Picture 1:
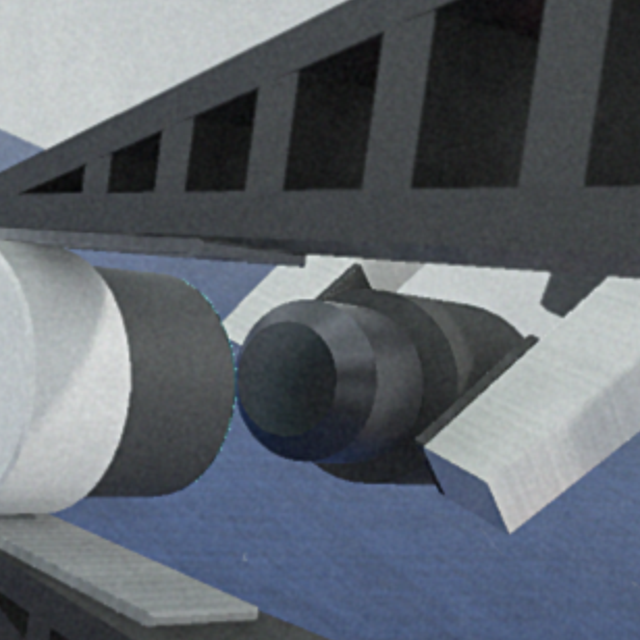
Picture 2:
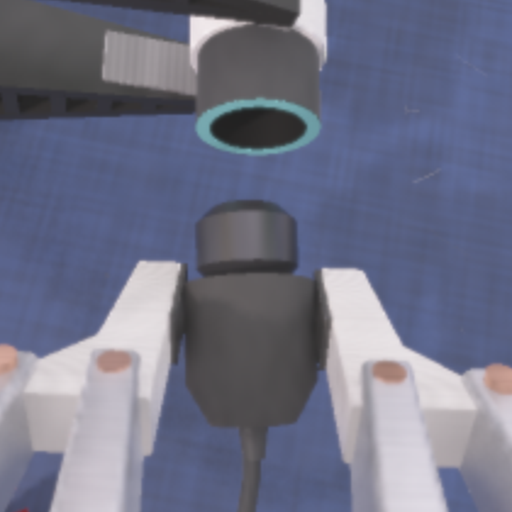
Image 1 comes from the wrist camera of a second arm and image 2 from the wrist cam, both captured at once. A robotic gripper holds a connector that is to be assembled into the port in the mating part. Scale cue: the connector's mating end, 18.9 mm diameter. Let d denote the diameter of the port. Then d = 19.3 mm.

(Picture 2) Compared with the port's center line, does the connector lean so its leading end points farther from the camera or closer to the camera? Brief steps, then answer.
If it were straight, the connector would be seen about 72° from end-on
It's seen about 74° from end-on
Its rear end leans 74 - 72 = 2° farther from the camera, so its leading end points closer to the camera
Final answer: Closer
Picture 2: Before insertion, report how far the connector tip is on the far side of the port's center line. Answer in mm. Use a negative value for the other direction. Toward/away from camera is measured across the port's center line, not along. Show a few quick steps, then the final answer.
Picture 2: leading end at (245, 209), port at (258, 129)
Picture 1: leading end at (284, 378), port at (148, 383)
Let g be the gap along the axis, d the offset away from picture 2's camera, and s the offset to the right in picture 2
s ≈ -2.4 mm
In picture 2 it looks 14.6 mm out along the axis: 0.9 g + 0.43 d = 14.6
In picture 1 it looks -1.4 mm across the axis (down is positive): 0.91 d - 0.41 s = -1.4
Solving: g = 17.5 mm, d = -2.6 mm
Final answer: -2.6
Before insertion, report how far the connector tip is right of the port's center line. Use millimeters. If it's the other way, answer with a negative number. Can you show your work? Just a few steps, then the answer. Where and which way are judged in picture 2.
Leading end at (245, 209), port at (258, 129)
Gap along the axis ≈ 17.4 mm
Pushed straight in, it lands at (245, 123)
Its miss has a component of 12.5 px left
Scale that way ≈ 5.12 px/mm
Offset = 12.5 / 5.12 = 2.4 mm
Final answer: -2.4
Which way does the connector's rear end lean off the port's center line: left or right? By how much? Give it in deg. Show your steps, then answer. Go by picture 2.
Leading end at (245, 209)
30 mm back along its center line: (251, 372)
If it were straight, that would be at (245, 372)
The difference has a component of 6.0 px right
At about 5.64 px/mm, that's 6.0 / 5.64 = 1.1 mm
Its rear end leans asin(1.1 / 30) = 2° that way, so its leading end points left
Final answer: Right, 2 deg
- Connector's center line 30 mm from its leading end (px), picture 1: (439, 392)
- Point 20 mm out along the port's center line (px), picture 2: (258, 227)
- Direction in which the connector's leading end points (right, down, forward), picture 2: [-0.03, -0.98, 0.17]
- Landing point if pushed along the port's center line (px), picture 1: (171, 371)
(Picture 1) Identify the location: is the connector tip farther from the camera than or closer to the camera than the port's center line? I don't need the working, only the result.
Closer
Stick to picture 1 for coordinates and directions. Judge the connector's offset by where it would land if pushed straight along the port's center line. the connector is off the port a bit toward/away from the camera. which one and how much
toward, 3.3 mm
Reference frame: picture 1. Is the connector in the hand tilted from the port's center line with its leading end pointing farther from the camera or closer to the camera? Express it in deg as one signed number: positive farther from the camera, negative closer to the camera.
-3
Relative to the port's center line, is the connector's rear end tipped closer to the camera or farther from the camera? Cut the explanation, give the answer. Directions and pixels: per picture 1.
Farther
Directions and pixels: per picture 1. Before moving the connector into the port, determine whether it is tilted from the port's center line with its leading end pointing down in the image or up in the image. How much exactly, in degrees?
Up, 1 deg
